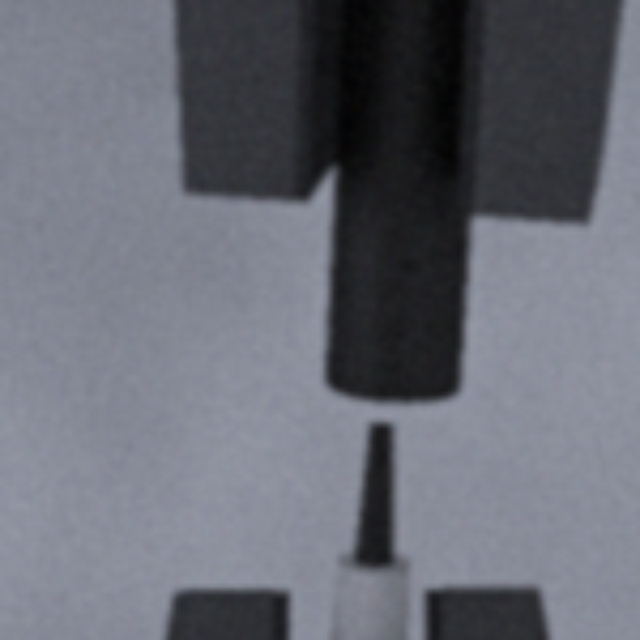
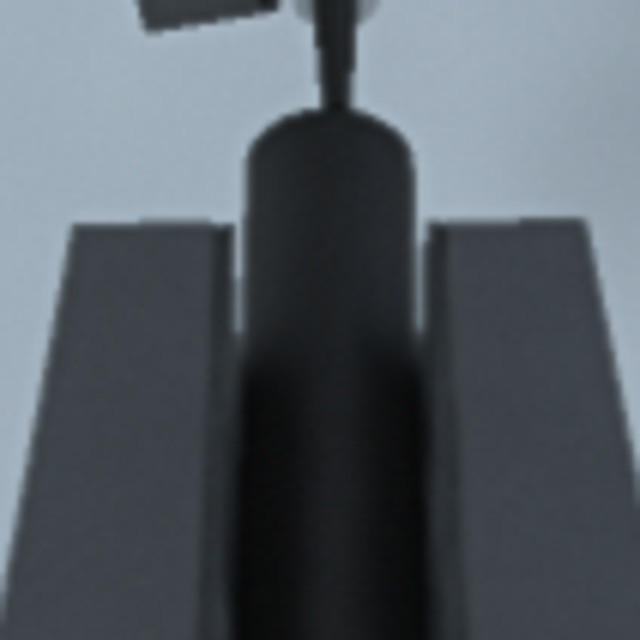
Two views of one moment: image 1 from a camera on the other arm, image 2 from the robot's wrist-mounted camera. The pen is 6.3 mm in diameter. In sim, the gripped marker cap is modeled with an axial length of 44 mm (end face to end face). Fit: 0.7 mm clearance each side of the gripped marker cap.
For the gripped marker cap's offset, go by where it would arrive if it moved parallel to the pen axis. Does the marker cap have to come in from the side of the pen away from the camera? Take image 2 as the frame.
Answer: Yes

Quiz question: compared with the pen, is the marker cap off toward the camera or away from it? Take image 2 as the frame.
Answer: Away from it

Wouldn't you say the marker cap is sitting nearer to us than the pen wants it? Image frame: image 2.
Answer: No
